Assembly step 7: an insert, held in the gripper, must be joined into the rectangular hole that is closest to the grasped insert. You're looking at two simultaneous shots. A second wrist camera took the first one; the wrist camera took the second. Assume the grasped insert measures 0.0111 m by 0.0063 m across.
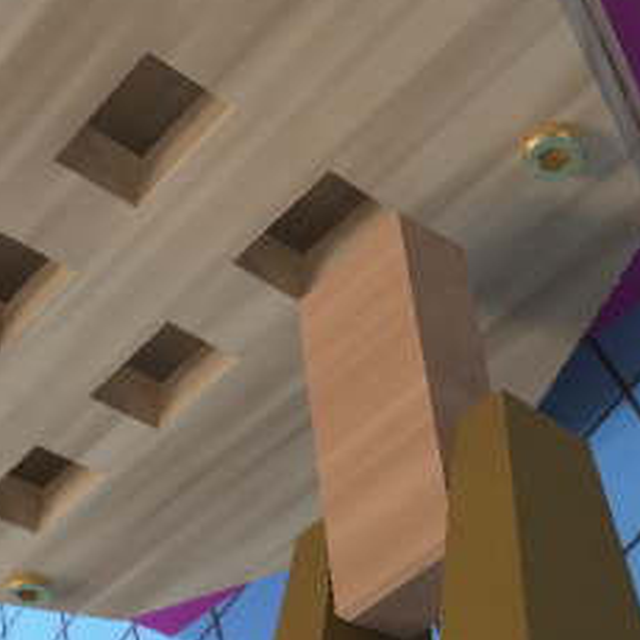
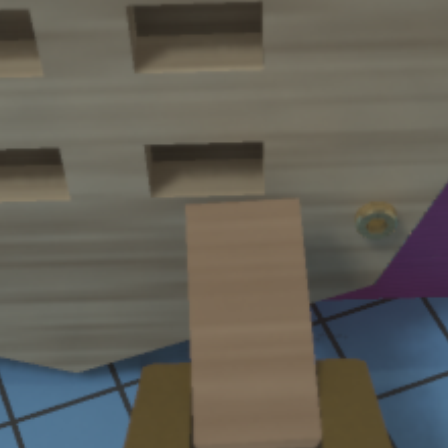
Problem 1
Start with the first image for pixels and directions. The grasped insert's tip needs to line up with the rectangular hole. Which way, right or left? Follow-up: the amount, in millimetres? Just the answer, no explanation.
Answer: left, 4.5 mm

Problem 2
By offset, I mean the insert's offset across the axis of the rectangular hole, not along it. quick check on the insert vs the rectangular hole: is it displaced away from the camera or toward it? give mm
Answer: toward the camera, 0.8 mm

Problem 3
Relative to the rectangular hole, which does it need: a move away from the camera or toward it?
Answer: away

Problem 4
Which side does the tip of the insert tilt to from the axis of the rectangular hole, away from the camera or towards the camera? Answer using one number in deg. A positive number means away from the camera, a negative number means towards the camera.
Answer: -2

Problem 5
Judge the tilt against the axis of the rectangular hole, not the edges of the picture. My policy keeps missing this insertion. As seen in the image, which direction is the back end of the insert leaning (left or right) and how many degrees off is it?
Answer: Right, 6 degrees

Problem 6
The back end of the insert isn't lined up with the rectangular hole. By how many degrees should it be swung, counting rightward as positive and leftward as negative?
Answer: -6°
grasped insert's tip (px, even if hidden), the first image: x=378, y=269
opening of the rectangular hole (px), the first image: x=315, y=240
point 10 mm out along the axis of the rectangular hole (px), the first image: x=315, y=342
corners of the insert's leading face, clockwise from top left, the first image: x=307, y=295, x=397, y=213, x=451, y=243, x=361, y=321
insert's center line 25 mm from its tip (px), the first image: x=425, y=563
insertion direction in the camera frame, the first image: [-0.04, -0.84, 0.54]
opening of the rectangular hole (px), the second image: x=205, y=170
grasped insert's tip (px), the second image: x=242, y=218
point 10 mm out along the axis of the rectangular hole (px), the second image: x=205, y=244
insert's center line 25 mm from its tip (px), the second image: x=257, y=439
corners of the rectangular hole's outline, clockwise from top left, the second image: x=143, y=144, x=264, y=141, x=264, y=194, x=150, y=197
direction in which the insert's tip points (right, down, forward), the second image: [-0.05, -0.90, 0.44]
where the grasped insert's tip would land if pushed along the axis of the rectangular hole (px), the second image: x=242, y=191
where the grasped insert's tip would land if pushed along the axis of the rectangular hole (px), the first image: x=377, y=232
